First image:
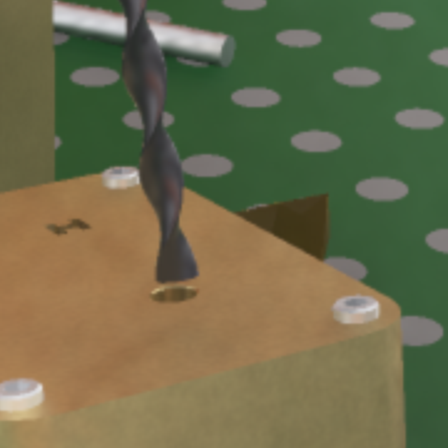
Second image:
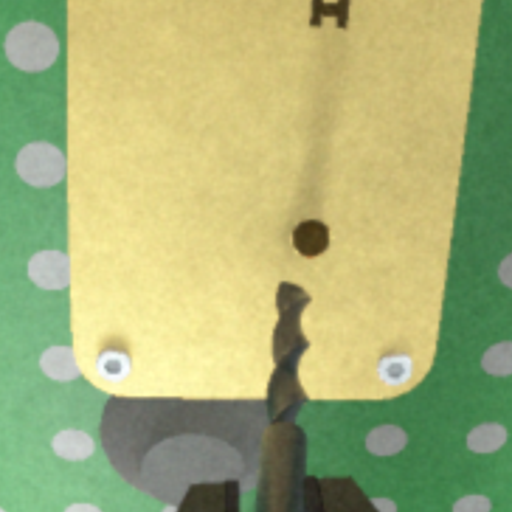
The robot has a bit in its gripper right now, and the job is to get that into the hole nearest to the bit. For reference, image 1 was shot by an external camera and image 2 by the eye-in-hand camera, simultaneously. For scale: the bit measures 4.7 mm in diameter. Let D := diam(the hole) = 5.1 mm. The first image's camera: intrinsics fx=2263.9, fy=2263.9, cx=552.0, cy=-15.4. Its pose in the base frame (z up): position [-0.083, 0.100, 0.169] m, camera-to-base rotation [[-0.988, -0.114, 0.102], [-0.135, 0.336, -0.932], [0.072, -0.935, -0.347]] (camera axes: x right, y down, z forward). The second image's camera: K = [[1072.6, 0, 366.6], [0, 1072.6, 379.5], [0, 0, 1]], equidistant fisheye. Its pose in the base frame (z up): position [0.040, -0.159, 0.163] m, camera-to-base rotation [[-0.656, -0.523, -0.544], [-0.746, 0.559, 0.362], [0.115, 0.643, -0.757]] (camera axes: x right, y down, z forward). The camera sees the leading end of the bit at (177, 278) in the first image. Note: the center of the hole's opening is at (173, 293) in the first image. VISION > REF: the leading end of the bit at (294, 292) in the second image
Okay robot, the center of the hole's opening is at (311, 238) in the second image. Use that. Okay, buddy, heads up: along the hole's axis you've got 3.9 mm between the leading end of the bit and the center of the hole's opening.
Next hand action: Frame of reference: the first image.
Swing the bit's rear end 5° to the right and 3° further from the camera, pivoting on its leading end. Move the bit 0.0061 m further from the camera. Then slide it straight in.
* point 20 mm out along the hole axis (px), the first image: (163, 119)
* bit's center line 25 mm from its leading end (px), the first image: (142, 58)
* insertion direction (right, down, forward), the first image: [0.02, 0.98, 0.21]
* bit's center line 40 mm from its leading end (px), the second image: (281, 480)
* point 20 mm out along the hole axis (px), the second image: (326, 309)
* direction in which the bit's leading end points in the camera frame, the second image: [-0.03, -0.51, 0.86]
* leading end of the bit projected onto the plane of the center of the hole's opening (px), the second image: (292, 279)
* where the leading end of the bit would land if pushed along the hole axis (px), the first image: (179, 312)
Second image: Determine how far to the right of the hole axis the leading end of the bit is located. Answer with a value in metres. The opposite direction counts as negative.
-0.0033
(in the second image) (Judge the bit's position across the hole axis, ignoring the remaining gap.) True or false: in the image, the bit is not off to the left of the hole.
False
